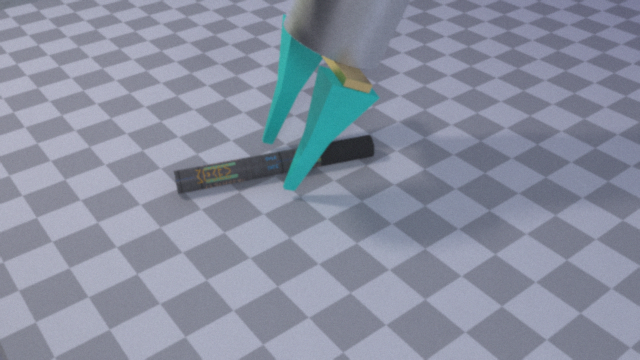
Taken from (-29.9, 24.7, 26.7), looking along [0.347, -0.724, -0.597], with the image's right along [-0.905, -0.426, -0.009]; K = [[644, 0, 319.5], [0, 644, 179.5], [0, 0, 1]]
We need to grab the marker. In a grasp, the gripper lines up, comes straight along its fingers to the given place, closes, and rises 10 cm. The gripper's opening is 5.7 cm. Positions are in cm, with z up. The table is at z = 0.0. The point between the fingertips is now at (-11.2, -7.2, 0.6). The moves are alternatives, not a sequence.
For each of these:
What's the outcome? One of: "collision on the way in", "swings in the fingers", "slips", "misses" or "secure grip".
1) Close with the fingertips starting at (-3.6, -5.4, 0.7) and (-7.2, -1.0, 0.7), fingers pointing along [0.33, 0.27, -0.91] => secure grip
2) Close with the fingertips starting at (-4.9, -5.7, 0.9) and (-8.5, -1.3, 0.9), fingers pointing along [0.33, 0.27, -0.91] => secure grip
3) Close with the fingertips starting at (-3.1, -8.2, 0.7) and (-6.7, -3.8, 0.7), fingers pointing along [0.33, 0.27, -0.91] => collision on the way in
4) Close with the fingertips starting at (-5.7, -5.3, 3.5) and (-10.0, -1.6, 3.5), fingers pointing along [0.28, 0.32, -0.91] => misses
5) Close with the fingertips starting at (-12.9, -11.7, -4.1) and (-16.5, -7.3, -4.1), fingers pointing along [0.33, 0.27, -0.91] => collision on the way in
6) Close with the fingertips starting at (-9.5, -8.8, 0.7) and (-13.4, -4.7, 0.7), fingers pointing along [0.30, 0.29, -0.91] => secure grip
